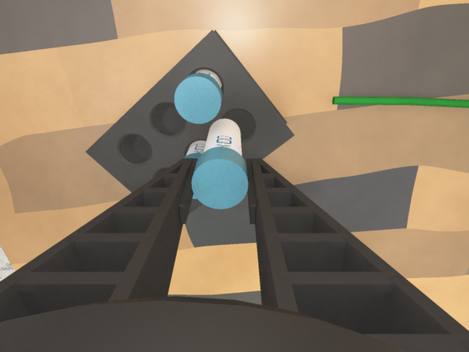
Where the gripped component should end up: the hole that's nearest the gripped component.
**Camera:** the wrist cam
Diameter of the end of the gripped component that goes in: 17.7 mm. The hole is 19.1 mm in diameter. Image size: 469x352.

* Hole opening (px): [237, 126]
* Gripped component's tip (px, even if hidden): [224, 133]
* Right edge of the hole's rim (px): [253, 127]
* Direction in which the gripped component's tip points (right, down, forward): [0.00, -0.44, 0.90]
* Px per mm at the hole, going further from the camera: 1.7
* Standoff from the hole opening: 10.4 mm
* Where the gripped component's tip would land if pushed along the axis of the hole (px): [225, 128]
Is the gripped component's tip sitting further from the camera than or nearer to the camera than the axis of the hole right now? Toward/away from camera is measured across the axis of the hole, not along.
Further
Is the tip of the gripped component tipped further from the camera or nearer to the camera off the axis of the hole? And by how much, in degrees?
0°
